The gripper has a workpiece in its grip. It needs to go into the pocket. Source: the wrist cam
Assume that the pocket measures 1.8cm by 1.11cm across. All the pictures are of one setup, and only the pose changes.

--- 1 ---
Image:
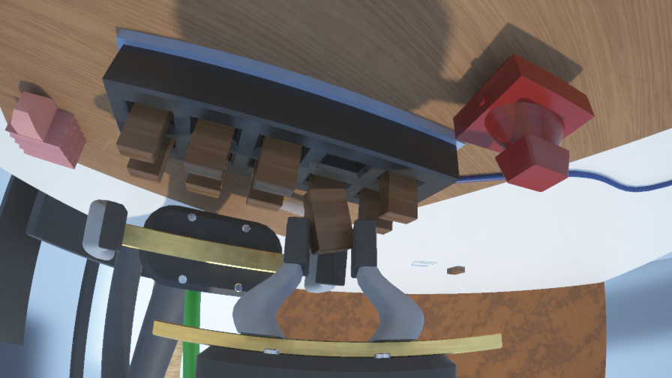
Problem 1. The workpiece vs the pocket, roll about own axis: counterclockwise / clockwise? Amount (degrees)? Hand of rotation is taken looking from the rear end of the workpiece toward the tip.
2° clockwise
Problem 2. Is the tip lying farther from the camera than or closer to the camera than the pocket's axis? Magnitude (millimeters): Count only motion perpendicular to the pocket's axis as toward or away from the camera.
1.9 mm closer
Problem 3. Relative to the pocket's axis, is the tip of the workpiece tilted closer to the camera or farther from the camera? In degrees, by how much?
6° closer
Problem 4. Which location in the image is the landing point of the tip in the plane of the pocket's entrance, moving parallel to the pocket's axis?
(326, 163)
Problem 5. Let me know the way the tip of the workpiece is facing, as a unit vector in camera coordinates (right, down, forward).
[-0.18, -0.94, 0.30]

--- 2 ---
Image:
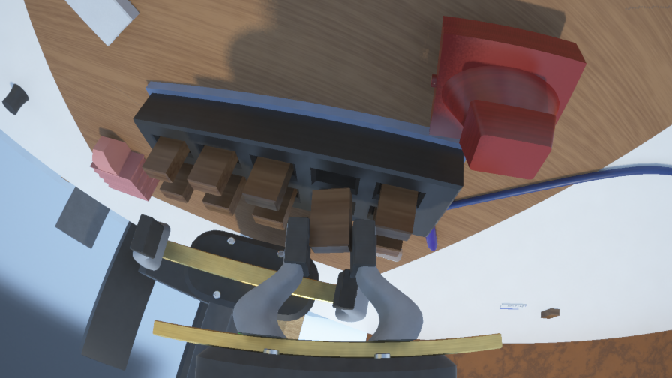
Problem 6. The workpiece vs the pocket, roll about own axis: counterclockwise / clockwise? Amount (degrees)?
11° counterclockwise
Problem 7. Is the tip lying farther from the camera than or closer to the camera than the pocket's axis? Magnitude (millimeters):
1.7 mm closer
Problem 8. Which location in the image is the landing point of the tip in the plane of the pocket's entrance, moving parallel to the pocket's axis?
(336, 180)
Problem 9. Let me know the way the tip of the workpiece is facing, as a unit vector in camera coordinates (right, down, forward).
[0.03, -0.86, 0.50]

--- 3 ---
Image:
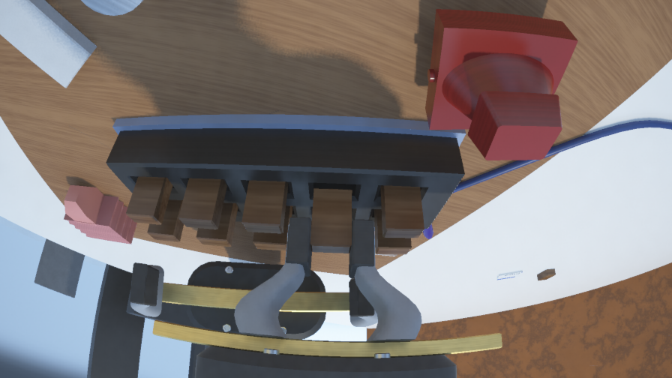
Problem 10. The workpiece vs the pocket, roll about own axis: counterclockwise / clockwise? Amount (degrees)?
0°
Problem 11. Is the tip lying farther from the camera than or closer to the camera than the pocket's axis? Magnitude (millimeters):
0.5 mm farther
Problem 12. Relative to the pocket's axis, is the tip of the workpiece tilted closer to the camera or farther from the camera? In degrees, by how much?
0°
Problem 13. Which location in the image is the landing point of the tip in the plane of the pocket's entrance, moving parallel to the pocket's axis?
(332, 192)
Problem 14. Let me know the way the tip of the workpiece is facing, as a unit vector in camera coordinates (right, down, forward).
[0.03, -0.86, 0.50]

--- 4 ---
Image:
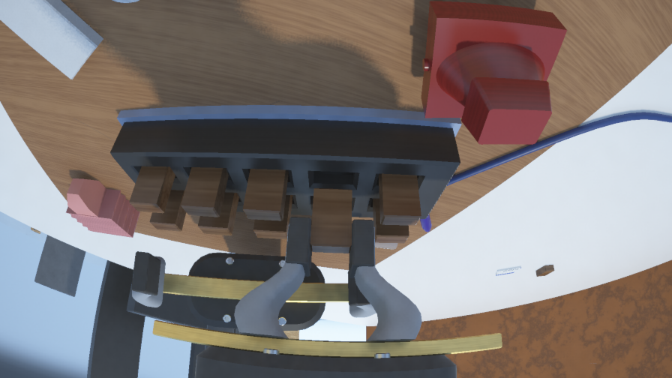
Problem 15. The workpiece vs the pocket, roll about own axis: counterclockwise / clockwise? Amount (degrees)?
0°
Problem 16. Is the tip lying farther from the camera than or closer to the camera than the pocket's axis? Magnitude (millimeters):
0.0 mm
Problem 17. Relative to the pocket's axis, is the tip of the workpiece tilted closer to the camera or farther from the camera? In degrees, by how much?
0°
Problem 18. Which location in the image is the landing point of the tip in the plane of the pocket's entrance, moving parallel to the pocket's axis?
(333, 180)
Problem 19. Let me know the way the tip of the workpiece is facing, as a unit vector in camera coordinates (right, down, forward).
[0.03, -0.86, 0.50]

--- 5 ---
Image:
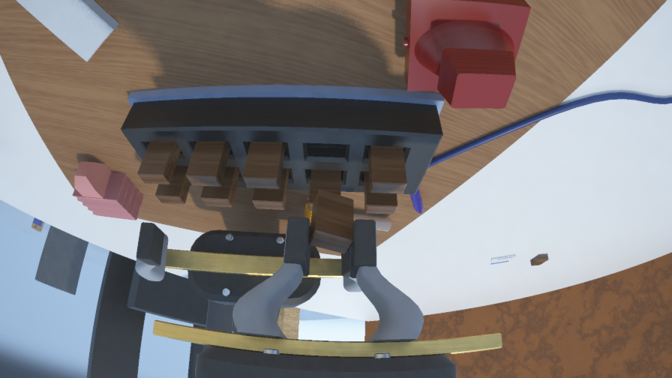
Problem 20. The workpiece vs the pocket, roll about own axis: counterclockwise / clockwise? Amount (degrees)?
18° clockwise
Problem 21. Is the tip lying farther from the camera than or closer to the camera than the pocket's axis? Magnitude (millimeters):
2.2 mm farther
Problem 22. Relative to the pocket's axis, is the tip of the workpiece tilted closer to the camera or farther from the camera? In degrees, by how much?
21° farther
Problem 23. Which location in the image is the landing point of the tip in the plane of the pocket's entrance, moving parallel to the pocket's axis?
(334, 156)
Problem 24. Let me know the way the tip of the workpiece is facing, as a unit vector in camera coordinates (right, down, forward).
[0.03, -0.62, 0.78]

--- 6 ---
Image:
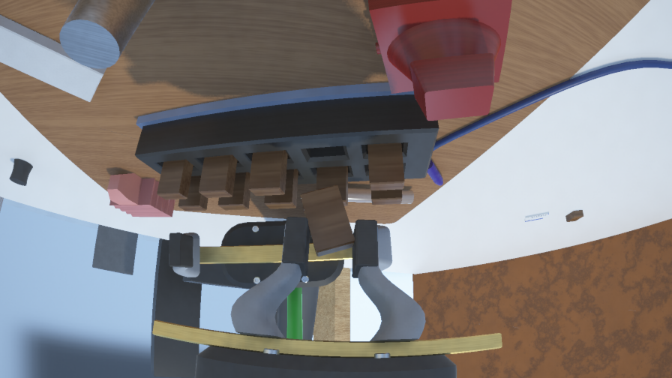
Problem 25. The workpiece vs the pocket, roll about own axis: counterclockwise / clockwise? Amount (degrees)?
10° clockwise
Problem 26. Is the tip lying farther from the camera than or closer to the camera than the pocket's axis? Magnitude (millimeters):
11.8 mm closer
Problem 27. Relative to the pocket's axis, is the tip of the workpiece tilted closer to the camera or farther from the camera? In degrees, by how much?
4° farther
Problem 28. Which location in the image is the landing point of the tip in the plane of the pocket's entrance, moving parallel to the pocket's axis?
(320, 142)
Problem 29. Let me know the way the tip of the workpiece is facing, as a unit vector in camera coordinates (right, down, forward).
[-0.28, -0.88, 0.39]
